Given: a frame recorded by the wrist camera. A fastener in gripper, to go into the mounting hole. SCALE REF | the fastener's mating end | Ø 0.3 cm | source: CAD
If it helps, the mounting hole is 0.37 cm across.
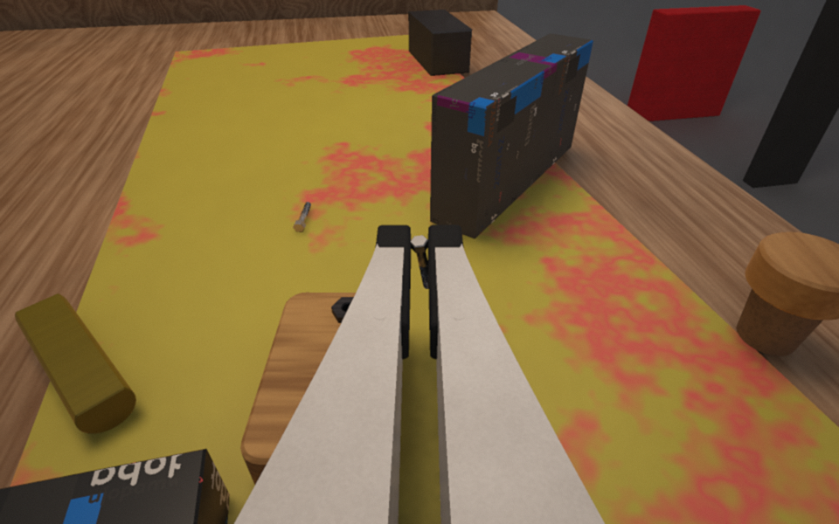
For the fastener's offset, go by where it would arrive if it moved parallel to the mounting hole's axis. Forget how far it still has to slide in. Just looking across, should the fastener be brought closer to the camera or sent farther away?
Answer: closer
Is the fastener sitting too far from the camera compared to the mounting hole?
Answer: Yes
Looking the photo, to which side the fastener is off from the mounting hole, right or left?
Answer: Right
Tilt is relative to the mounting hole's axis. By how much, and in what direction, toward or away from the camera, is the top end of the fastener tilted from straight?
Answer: 6° toward the camera
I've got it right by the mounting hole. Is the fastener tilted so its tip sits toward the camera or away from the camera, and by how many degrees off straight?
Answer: Tip away from the camera, 6°
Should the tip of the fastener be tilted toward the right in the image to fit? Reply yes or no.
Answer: no
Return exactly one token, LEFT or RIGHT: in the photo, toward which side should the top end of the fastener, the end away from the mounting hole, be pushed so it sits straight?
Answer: RIGHT
